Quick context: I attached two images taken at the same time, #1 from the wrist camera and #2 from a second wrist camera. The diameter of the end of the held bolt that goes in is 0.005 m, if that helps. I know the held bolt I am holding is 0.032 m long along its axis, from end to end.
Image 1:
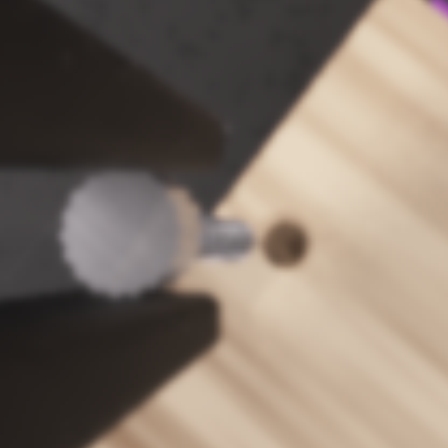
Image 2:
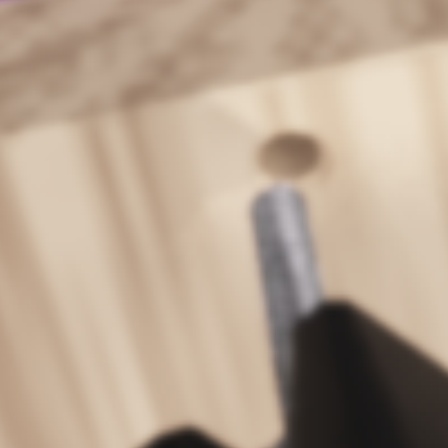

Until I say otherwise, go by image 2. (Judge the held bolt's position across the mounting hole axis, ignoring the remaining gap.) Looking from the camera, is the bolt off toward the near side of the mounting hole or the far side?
Near side
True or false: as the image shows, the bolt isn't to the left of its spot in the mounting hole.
False
